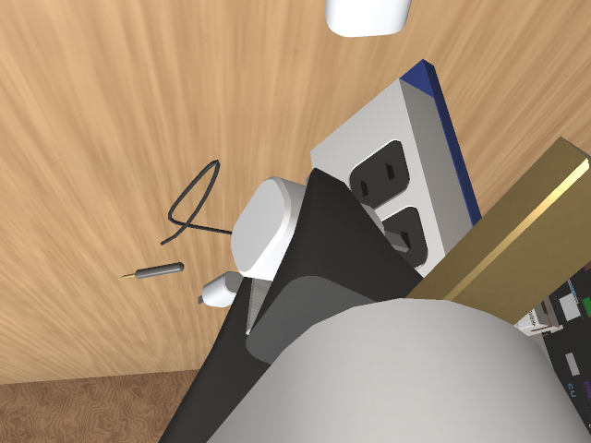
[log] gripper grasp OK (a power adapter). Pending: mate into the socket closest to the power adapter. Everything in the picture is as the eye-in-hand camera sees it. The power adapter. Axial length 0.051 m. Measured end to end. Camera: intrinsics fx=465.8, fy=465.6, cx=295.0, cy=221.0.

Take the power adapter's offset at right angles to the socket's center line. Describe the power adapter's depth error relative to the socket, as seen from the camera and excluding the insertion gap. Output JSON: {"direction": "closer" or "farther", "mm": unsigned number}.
{"direction": "closer", "mm": 5}
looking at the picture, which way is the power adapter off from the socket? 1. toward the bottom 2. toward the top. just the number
1
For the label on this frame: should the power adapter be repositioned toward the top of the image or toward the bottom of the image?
Top
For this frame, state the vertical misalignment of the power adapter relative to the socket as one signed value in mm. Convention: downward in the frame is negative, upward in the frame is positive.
-3 mm
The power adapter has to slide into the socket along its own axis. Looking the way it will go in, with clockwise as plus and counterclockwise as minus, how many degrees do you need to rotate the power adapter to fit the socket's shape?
+22°
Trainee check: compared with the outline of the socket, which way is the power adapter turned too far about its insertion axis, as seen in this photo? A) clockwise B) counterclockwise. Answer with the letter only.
B
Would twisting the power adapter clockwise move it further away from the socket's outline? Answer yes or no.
No
